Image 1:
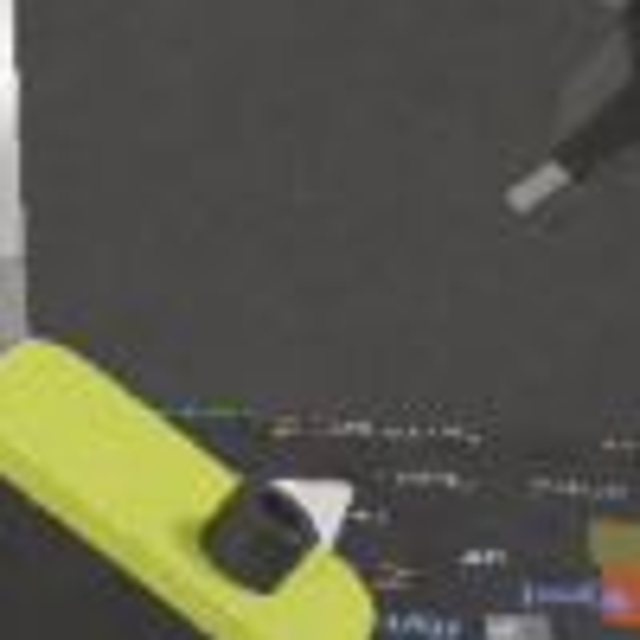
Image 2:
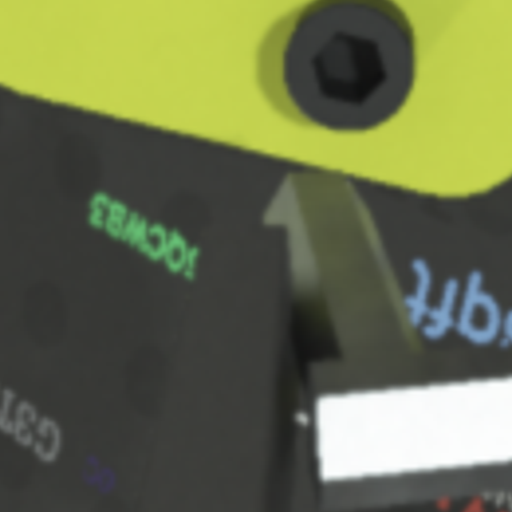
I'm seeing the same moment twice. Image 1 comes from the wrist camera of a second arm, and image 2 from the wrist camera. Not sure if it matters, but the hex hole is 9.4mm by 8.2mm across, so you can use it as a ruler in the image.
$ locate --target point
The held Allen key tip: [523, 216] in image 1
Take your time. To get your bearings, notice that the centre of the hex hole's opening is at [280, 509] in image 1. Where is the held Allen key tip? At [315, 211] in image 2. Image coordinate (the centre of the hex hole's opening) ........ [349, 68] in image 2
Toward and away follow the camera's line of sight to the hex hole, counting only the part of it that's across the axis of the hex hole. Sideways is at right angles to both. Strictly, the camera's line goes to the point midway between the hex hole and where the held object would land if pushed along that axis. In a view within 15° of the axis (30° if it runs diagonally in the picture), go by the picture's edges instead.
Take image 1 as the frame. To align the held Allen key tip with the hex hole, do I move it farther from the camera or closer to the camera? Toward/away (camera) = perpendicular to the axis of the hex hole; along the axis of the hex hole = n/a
Closer
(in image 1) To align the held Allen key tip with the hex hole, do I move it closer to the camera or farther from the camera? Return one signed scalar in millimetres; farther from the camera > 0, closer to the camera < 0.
-2.4
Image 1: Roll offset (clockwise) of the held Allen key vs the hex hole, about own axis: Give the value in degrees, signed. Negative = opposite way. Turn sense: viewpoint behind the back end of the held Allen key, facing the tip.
-14
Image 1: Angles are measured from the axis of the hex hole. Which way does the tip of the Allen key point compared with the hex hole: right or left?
Left
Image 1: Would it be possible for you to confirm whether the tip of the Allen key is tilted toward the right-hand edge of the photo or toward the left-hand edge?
It is tilted toward the left-hand edge.
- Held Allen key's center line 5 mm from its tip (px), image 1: [551, 196]
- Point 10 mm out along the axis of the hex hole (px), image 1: [318, 464]
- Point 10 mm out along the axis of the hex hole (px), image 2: [345, 89]
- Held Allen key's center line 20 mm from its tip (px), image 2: [352, 331]
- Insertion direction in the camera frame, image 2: [0.00, -0.12, 0.99]
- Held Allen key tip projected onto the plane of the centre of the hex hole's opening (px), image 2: [349, 48]
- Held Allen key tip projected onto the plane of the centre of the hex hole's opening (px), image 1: [279, 502]
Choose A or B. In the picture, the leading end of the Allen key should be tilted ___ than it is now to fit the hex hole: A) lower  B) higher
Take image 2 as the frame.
A
